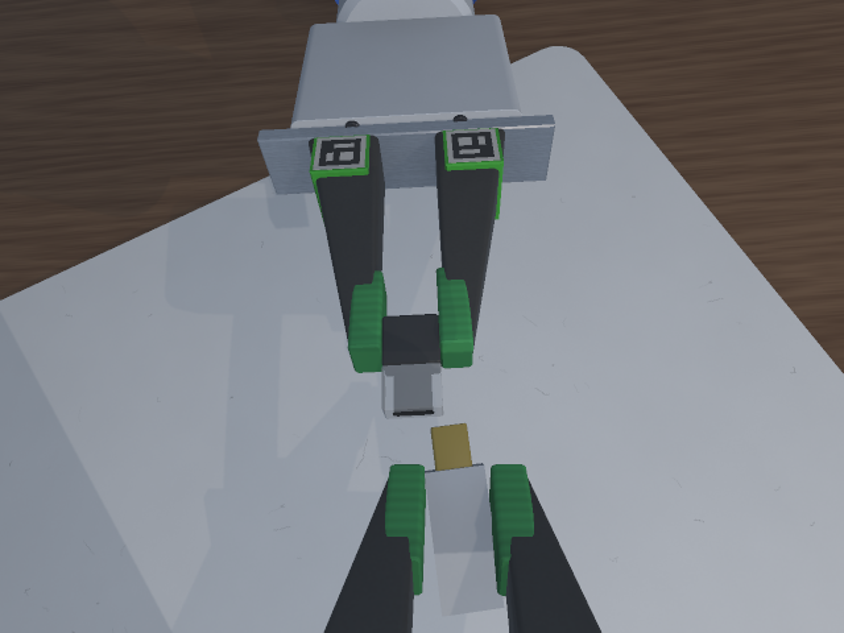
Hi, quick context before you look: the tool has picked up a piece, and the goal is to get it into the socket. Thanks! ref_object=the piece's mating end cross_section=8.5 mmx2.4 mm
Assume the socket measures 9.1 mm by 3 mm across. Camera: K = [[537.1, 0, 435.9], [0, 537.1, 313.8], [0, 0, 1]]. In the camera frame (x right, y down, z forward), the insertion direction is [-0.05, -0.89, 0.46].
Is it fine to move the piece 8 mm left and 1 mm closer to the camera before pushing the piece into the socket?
No. Swing the piece's back end 5 degrees left and 18 degrees closer to the camera, pivoting on its tip. Then make that move, and slide it straight in.
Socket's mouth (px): (413, 413)
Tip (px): (448, 425)
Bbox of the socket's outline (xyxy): [393, 410, 433, 416]
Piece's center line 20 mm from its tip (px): (460, 515)
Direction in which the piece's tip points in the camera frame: [-0.13, -0.98, 0.16]
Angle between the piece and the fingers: 49 degrees
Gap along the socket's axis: 3 mm
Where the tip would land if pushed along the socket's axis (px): (447, 413)
